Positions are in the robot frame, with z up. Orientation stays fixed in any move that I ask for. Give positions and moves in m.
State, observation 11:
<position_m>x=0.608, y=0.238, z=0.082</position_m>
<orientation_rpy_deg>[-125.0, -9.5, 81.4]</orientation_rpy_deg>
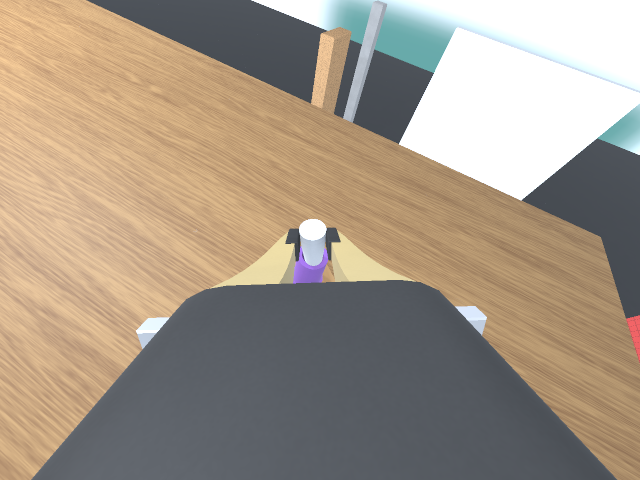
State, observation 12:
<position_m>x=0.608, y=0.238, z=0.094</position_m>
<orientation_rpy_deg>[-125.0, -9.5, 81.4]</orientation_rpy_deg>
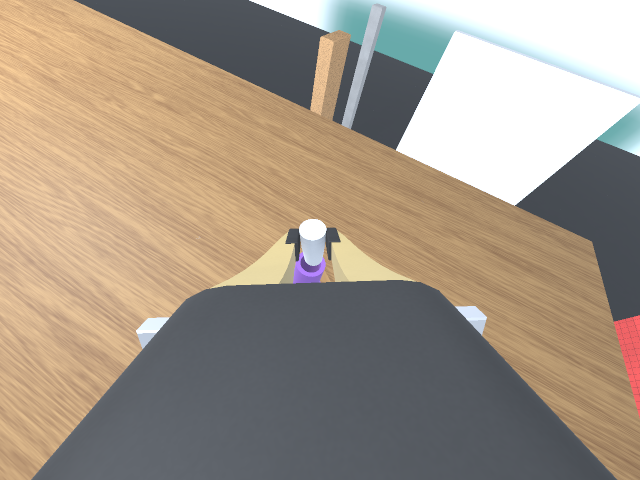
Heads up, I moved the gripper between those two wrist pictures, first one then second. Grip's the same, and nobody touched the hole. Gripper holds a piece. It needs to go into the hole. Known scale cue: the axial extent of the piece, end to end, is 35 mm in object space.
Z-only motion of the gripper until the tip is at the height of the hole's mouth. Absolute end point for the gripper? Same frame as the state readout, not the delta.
x=0.608, y=0.238, z=0.081

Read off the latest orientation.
[-125.0, -9.5, 81.4]

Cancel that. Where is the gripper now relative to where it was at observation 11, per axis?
x=0.000, y=0.000, z=0.012
